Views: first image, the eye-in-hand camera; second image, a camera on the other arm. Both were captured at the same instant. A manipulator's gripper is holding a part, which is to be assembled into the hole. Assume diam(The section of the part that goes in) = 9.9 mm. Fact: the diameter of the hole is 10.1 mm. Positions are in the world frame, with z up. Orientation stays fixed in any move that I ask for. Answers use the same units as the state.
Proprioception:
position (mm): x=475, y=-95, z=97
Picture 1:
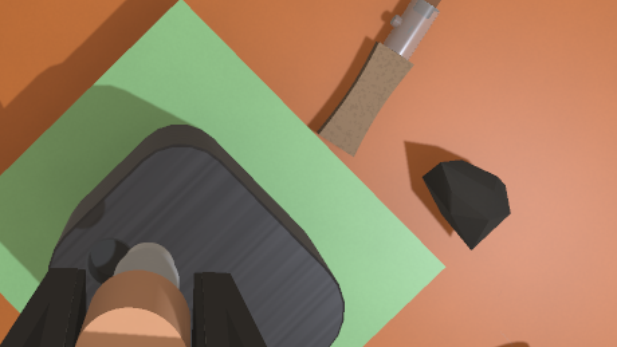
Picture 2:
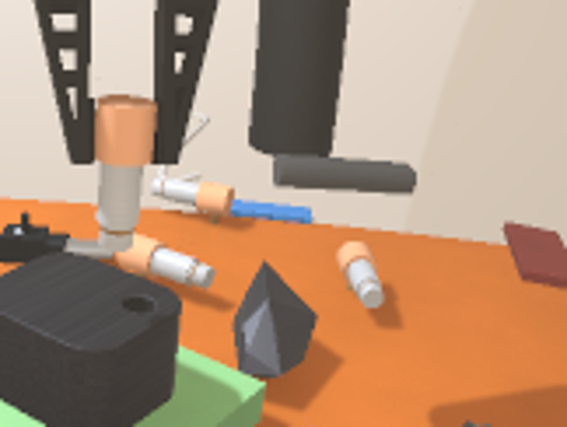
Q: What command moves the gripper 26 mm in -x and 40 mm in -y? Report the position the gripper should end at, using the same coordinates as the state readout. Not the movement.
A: x=449, y=-135, z=97
